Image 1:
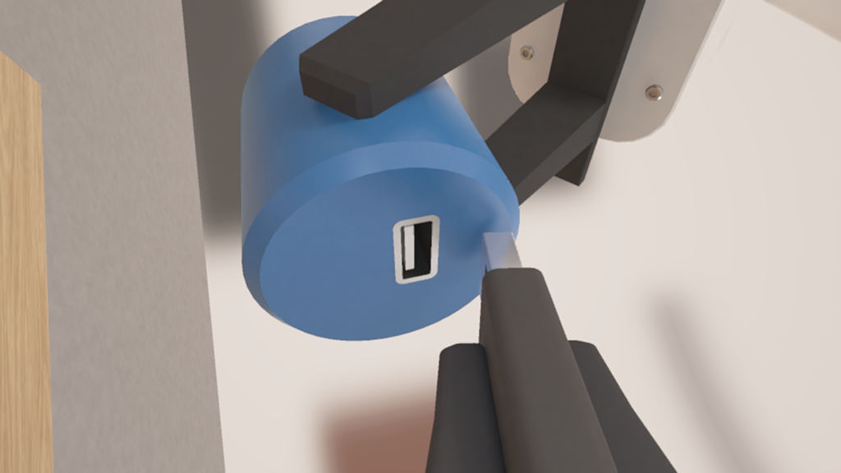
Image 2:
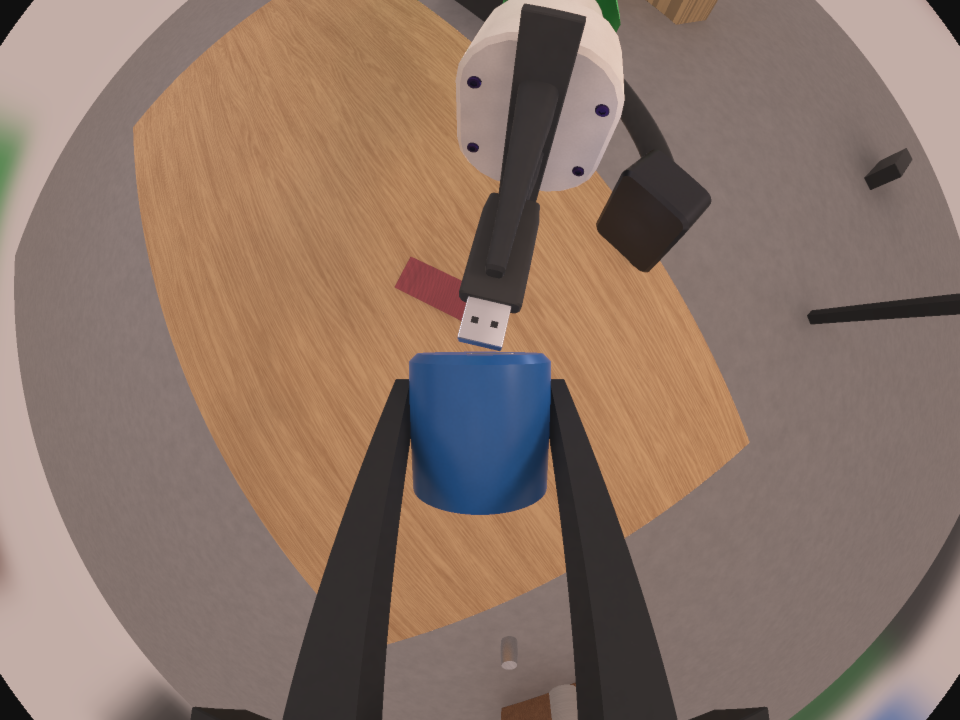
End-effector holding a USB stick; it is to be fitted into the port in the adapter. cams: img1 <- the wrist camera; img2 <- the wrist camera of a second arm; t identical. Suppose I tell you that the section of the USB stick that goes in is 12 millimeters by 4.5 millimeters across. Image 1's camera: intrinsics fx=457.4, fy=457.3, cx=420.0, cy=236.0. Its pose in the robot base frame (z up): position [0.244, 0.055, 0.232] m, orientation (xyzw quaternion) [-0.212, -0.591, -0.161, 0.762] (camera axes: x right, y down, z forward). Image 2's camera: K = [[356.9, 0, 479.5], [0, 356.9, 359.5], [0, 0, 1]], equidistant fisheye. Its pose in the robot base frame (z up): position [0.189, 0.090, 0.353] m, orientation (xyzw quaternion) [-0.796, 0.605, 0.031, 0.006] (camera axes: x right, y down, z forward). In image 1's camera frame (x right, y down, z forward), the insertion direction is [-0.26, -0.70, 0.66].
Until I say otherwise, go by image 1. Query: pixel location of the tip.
[494, 263]
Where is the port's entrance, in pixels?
[416, 251]
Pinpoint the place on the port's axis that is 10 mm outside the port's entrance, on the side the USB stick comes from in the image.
[435, 304]
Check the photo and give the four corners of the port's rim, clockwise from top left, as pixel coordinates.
[400, 226], [432, 220], [430, 273], [402, 279]
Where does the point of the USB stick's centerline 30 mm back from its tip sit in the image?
[537, 438]
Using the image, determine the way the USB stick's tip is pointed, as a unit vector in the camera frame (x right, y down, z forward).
[-0.01, -0.55, 0.83]
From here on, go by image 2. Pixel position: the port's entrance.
[490, 353]
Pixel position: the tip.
[479, 344]
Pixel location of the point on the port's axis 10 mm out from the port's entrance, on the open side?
[490, 320]
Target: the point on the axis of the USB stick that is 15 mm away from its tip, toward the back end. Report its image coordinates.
[491, 293]
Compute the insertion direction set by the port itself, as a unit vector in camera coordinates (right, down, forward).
[0.00, 1.00, 0.05]
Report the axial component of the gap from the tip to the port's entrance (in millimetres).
2.7 mm
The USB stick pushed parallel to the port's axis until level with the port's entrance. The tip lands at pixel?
[479, 354]
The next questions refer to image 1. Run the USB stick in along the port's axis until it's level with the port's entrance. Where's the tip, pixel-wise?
[488, 251]
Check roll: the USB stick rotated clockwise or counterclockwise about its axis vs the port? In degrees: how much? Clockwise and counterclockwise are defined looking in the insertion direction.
0°
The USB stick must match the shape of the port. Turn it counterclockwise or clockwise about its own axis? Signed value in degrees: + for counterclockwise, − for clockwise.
0
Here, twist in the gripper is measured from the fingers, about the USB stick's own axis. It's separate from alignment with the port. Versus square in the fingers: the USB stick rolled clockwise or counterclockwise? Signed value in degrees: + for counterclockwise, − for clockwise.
0
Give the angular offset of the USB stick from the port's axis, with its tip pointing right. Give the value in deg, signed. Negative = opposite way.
9
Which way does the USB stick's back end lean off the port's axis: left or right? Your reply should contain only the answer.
left
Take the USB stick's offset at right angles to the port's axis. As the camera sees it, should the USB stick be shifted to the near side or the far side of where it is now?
the near side
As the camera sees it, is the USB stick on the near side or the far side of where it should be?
the far side
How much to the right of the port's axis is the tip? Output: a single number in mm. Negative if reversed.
10.4
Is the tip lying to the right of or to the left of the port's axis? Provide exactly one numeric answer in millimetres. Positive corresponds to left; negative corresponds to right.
-10.4
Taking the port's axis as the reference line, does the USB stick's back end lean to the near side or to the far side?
near side
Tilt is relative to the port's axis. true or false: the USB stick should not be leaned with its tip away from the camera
true
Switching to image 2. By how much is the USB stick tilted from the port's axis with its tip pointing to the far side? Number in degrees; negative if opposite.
-15
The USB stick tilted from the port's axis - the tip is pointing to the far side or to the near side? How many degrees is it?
near side, 15°
